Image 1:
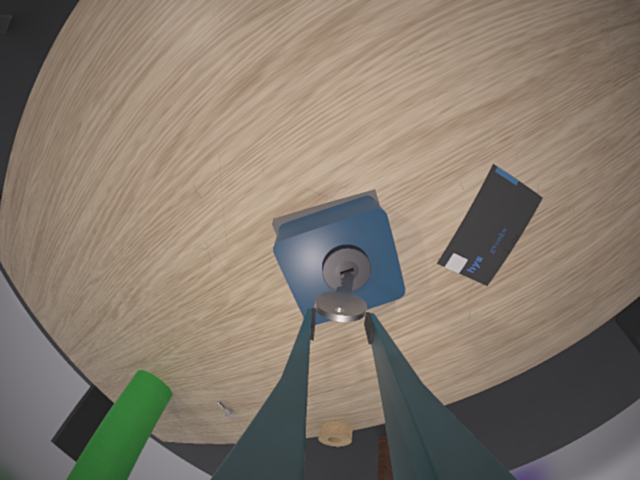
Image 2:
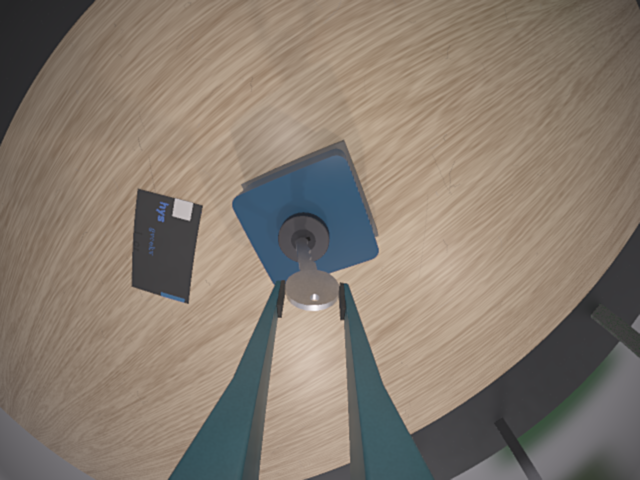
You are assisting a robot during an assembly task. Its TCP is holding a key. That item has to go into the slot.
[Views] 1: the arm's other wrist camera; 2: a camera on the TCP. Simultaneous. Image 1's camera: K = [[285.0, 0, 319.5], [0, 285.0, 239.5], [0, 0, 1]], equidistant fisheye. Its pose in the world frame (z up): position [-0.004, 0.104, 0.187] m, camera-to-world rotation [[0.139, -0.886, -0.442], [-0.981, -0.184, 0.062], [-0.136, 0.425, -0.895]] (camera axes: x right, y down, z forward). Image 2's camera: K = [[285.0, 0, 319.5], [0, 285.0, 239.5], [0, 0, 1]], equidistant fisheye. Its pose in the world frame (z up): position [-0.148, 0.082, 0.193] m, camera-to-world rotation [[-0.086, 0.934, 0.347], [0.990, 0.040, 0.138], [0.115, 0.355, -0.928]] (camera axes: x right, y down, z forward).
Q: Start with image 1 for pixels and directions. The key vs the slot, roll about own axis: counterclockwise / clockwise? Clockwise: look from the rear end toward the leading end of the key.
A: clockwise
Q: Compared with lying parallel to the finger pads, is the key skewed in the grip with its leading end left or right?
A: right
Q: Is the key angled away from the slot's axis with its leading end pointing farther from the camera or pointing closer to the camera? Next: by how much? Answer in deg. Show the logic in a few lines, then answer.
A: Leading end at (347, 273)
50 mm back along its center line: (338, 314)
If it were straight, that would be at (360, 328)
The difference has a component of 16.4 px closer to the camera
At about 1.77 px/mm, that's 16.4 / 1.77 = 9.3 mm
Its rear end leans asin(9.3 / 50) = 11° that way, so its leading end points farther from the camera
Answer: farther, 11°
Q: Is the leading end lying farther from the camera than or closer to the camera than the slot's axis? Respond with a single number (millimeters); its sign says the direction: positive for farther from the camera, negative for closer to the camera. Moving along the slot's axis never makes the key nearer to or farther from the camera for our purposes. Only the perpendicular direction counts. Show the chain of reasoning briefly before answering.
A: Image 1: leading end at (347, 273), slot at (347, 271)
Image 2: leading end at (302, 239), slot at (303, 240)
Let g be the gap along the axis, d the offset away from image 1's camera, and s the offset to the right in image 1
s ≈ 0.1 mm
In image 1 it looks 1.5 mm out along the axis: 0.49 g + 0.87 d = 1.5
In image 2 it looks -0.8 mm out along the axis: 0.43 g - 0.77 d + 0.47 s = -0.8
Solving: g = 0.6 mm, d = 1.4 mm
Answer: 1.4
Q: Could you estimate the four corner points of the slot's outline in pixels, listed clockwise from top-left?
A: (339, 271), (353, 267), (354, 271), (340, 275)
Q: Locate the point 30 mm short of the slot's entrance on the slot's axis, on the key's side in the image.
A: (353, 300)
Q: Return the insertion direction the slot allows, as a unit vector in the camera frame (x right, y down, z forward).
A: [-0.03, -0.38, 0.93]
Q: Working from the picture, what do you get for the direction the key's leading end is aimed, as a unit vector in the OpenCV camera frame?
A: [0.17, -0.24, 0.96]
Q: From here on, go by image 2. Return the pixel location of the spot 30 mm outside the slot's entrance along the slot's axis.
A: (296, 267)
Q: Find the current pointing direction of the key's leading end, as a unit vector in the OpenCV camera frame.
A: [-0.16, -0.53, 0.83]
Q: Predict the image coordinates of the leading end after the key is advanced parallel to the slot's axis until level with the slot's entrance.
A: (302, 238)
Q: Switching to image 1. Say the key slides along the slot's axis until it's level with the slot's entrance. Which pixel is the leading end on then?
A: (347, 273)
